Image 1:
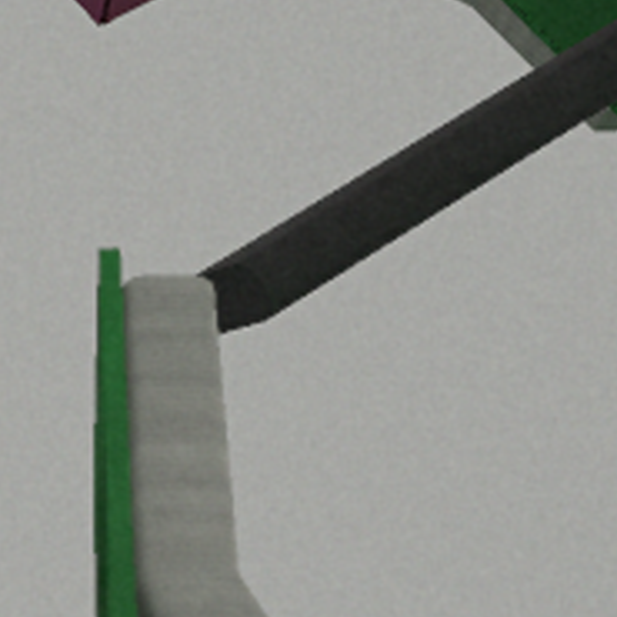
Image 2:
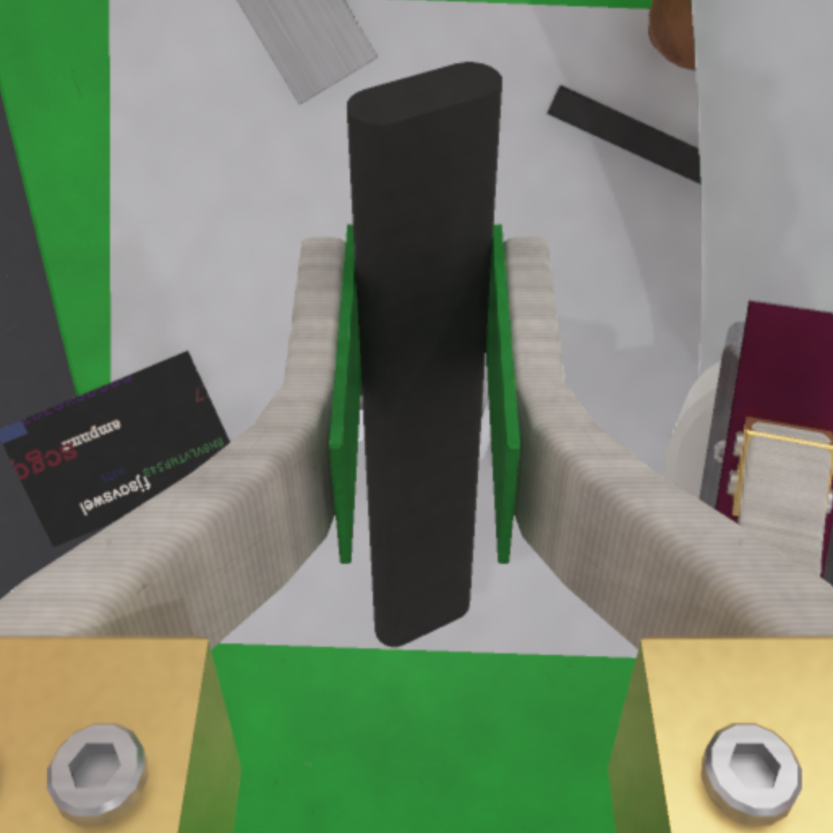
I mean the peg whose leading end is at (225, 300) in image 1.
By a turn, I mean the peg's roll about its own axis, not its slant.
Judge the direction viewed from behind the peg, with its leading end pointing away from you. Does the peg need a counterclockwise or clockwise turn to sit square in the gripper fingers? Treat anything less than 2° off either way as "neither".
Clockwise
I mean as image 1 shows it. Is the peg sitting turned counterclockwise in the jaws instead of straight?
No
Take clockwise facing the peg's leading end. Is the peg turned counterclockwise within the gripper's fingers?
No
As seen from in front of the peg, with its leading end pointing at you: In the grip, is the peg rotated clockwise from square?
Yes
